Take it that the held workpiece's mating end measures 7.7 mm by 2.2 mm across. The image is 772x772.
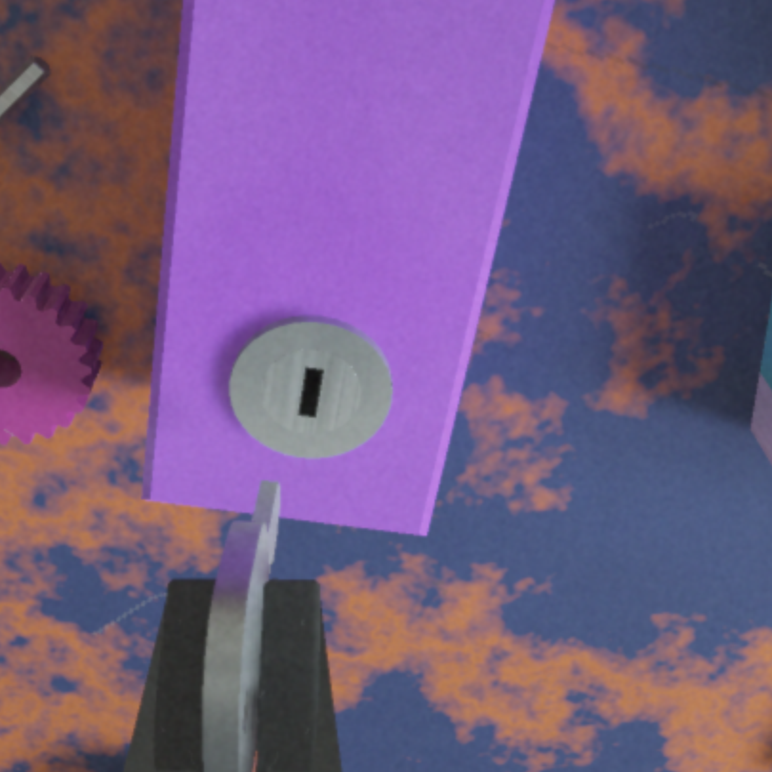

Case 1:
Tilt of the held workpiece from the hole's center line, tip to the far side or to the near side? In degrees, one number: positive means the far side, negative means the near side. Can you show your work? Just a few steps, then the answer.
Tip at (271, 495)
30 mm back along its center line: (240, 651)
If it were straight, that would be at (250, 691)
The difference has a component of 35.5 px to the near side
At about 6.99 px/mm, that's 35.5 / 6.99 = 5.1 mm
Its tail end leans asin(5.1 / 30) = 10° that way, so its tip points to the far side
Answer: 10

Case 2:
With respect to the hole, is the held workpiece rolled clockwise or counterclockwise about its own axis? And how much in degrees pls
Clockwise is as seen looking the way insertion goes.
counterclockwise, 7°

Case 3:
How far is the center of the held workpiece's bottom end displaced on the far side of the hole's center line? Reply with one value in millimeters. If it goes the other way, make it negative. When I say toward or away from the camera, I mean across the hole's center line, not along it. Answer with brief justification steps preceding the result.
Tip at (271, 495), hole at (310, 392)
Gap along the axis ≈ 9.0 mm
Pushed straight in, it lands at (276, 451)
Its miss has a component of 61.8 px to the far side
Scale that way ≈ 5.96 px/mm
Offset = 61.8 / 5.96 = 10.4 mm
Answer: 10.4

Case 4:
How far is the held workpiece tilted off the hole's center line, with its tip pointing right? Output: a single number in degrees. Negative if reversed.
3

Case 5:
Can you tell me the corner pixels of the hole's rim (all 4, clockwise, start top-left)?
(305, 366), (324, 369), (316, 417), (297, 415)

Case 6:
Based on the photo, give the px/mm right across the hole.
7.4

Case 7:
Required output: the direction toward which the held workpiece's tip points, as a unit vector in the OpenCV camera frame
[0.05, -0.24, 0.97]
